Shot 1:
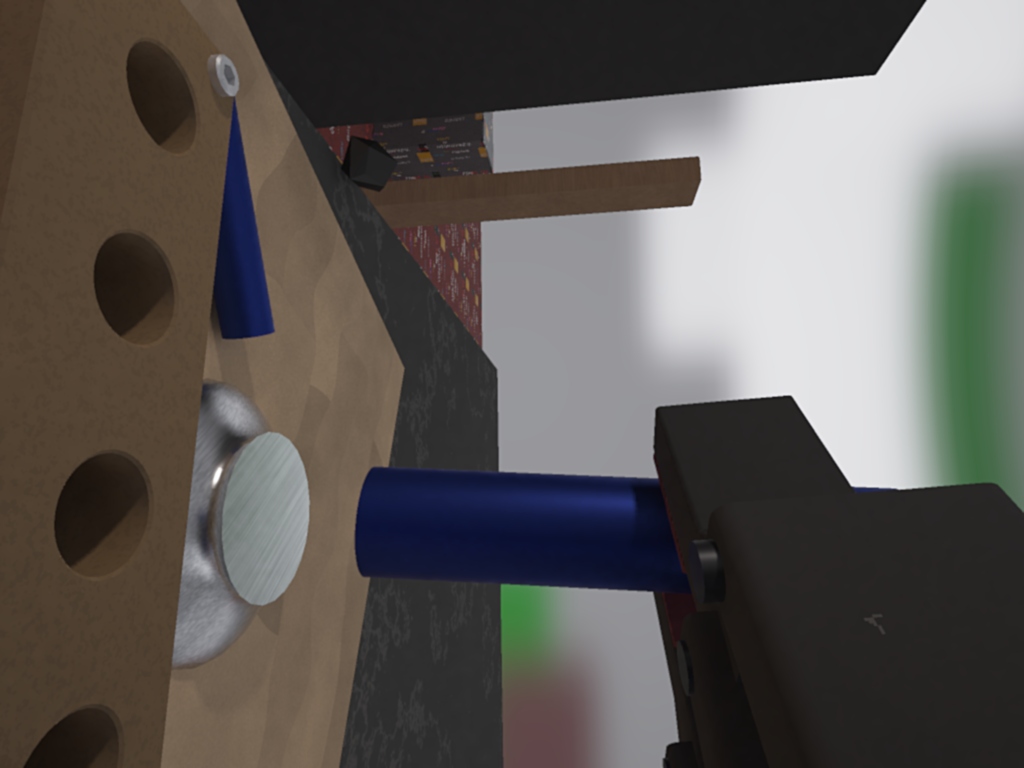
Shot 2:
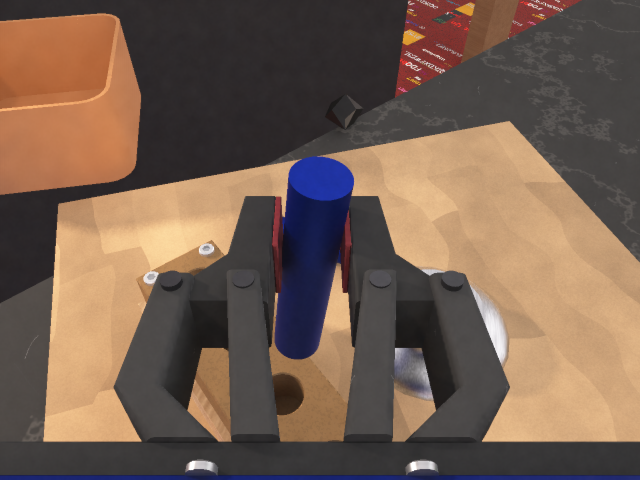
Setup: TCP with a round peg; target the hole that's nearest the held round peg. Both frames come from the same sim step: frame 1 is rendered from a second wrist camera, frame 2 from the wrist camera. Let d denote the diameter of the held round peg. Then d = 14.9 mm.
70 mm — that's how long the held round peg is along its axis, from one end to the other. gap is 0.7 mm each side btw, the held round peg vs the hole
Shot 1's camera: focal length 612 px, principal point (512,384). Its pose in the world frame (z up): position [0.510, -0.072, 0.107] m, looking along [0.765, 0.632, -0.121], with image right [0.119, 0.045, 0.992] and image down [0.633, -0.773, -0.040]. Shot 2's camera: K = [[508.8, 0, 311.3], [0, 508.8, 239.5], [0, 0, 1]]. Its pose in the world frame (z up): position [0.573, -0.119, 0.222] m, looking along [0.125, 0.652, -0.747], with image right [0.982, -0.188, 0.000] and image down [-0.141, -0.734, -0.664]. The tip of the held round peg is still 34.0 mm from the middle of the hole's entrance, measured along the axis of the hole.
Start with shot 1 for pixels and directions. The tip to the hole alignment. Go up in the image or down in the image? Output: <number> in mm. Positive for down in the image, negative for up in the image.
-1
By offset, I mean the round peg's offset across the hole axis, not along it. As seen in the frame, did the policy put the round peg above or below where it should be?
Below
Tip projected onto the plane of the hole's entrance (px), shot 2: (299,386)
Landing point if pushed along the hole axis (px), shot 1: (143,523)
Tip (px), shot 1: (371,520)
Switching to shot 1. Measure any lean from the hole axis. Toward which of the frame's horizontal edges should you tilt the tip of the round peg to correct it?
Toward the bottom edge
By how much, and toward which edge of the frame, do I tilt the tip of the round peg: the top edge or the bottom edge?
3° toward the bottom edge
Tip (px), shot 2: (297,339)
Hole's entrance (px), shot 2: (282,393)
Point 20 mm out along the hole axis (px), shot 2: (279,368)
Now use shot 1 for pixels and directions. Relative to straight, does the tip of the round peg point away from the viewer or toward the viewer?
toward
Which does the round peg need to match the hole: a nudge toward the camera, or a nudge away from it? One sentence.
It needs a nudge toward the camera.
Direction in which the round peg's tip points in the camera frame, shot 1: [-1.00, -0.03, 0.05]
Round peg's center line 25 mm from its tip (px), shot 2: (303,294)
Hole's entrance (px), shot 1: (109,513)
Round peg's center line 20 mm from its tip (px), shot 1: (516,527)
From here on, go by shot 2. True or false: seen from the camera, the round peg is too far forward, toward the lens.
False
